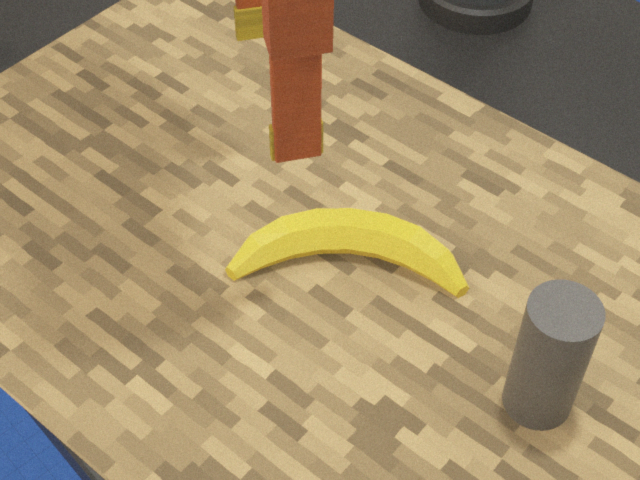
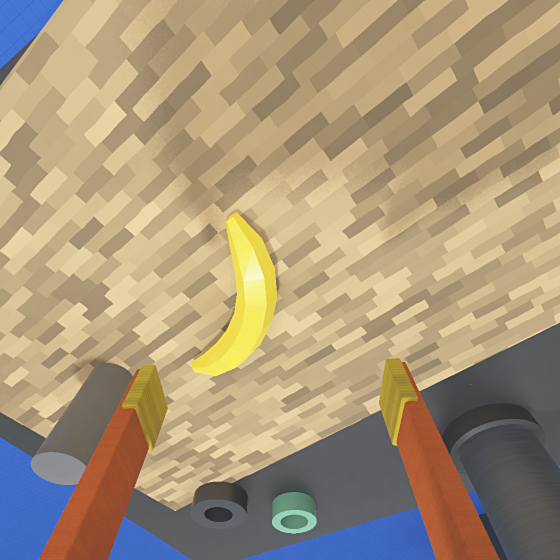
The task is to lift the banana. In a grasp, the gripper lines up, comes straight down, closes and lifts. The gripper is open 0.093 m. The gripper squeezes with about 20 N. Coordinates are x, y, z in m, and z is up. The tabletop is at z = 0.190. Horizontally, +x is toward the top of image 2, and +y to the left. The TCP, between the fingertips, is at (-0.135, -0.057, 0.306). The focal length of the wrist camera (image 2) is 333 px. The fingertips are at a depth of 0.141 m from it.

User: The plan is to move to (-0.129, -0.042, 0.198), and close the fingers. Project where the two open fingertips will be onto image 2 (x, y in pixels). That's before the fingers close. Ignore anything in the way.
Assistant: (187, 262) and (319, 258)

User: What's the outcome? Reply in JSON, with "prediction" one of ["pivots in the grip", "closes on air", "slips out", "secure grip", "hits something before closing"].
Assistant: {"prediction": "secure grip"}
